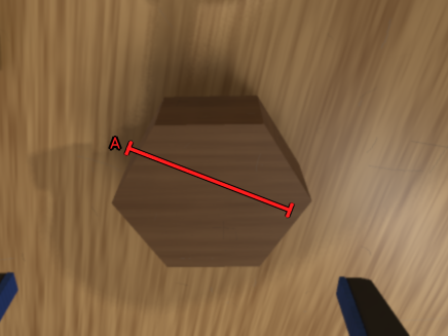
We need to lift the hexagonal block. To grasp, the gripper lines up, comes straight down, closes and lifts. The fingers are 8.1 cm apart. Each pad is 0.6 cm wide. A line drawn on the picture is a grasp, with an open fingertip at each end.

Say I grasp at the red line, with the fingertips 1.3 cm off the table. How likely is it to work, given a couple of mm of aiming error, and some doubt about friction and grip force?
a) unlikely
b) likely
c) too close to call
b
